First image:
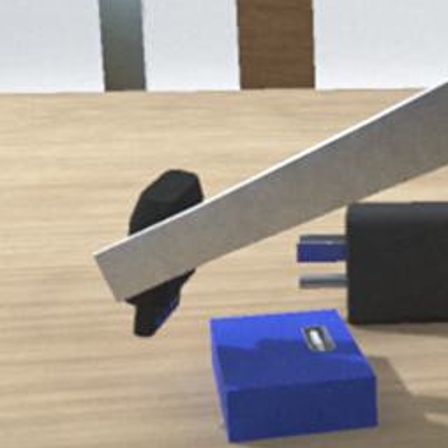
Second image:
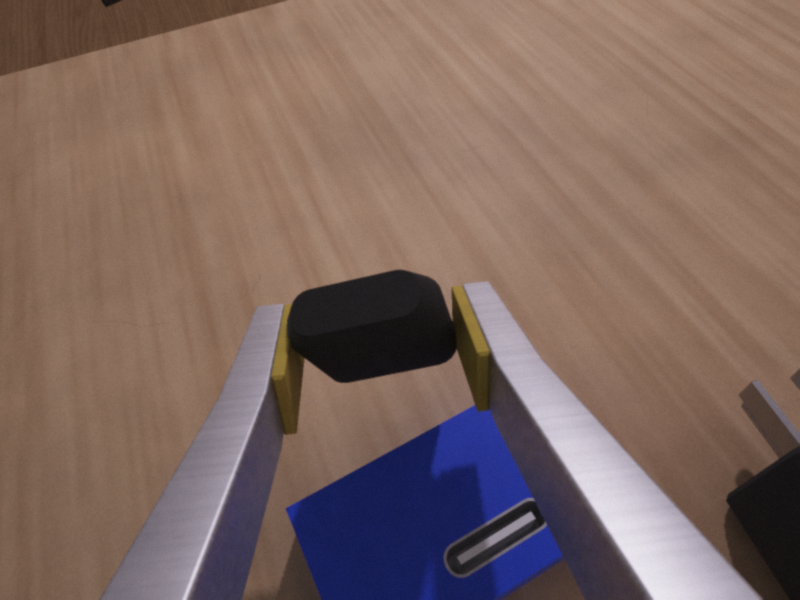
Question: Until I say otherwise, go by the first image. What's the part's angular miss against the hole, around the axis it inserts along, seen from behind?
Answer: 22 degrees clockwise

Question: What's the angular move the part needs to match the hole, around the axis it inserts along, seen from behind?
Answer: 22 degrees counterclockwise

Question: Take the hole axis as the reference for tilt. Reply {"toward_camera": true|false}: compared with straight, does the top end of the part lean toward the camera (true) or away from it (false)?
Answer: {"toward_camera": true}

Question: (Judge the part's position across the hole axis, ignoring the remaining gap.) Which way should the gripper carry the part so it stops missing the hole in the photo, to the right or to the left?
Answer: It should carry it to the right.

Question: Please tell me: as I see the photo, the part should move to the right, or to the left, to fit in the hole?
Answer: To the right

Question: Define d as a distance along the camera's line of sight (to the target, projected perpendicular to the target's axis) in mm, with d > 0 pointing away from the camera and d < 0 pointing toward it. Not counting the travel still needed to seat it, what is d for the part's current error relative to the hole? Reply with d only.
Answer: -3

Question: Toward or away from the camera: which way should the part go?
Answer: Away from the camera

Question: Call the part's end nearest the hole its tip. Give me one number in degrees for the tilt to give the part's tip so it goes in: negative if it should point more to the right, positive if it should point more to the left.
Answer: -9°

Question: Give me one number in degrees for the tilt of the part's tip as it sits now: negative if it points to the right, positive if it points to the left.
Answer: +9°

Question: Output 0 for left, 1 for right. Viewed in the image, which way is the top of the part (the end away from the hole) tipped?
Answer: 1
